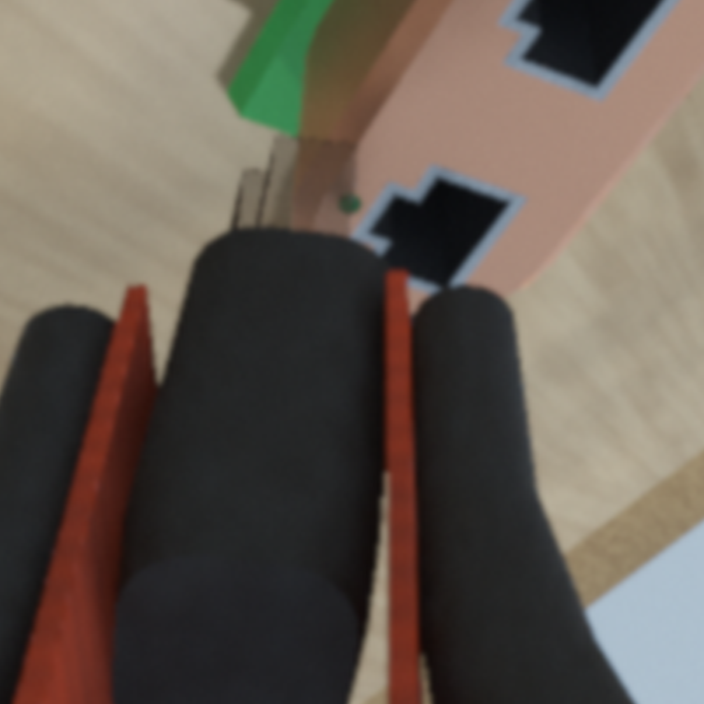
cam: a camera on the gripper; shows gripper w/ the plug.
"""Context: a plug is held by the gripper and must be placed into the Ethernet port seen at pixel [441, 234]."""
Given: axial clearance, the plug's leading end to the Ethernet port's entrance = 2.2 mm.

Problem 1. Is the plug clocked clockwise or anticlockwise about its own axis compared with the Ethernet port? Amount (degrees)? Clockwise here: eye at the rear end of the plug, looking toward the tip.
Anticlockwise, 20°
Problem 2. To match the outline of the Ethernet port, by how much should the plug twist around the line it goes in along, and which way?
Clockwise, 20°.
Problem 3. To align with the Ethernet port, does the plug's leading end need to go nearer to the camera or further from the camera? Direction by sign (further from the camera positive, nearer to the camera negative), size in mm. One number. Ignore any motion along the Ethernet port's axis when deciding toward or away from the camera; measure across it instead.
6.1
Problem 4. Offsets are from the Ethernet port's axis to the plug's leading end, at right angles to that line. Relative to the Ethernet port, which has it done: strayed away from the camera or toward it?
toward
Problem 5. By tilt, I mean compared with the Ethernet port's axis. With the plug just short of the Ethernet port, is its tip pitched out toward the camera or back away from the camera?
Back away from the camera
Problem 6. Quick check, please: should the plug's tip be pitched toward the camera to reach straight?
Yes
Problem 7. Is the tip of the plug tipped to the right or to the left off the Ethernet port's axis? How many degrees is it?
Right, 2°
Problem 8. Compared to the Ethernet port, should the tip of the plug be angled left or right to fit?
Left.
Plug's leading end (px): (310, 199)
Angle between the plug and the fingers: 4°
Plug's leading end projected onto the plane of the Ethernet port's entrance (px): (312, 179)
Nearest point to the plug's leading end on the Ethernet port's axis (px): (442, 254)
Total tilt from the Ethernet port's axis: 12°
